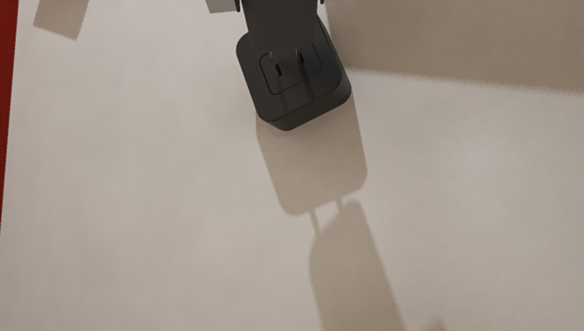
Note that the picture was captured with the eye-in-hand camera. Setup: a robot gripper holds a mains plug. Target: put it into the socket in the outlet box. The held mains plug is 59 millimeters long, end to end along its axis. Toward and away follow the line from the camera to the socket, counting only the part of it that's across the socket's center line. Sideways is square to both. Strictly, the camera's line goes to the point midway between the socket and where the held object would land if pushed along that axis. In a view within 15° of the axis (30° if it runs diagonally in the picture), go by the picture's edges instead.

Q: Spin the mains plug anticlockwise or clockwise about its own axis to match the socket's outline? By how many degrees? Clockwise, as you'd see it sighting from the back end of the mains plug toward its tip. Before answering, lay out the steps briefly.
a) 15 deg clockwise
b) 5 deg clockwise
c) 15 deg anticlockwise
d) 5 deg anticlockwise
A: Across its tip, its midline runs from (270,57) to (299,54)
Matched to the socket, that would run from (271,60) to (298,51)
So it's rolled about 15° clockwise
Final answer: c
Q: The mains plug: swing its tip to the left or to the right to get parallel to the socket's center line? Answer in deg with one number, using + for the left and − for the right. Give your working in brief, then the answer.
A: Tip at (284,56)
30 mm back along its center line: (281,16)
If it were straight, that would be at (257,27)
The difference has a component of 24.6 px to the right
At about 2.47 px/mm, that's 24.6 / 2.47 = 10.0 mm
Its back end leans asin(10.0 / 30) = 19° that way, so its tip points to the left
Final answer: -19
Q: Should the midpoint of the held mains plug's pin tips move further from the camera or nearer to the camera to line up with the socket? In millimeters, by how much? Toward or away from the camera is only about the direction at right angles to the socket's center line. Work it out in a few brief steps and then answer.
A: Tip at (284,56), socket at (289,63)
Gap along the axis ≈ 2.7 mm
Pushed straight in, it lands at (287,58)
Its miss has a component of 5.7 px further from the camera
Scale that way ≈ 1.75 px/mm
Offset = 5.7 / 1.75 = 3.3 mm
Final answer: nearer, 3.3 mm
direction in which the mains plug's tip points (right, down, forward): [0.03, 0.26, 0.96]
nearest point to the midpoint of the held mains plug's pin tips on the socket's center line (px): (287,61)
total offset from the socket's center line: 3.4 mm
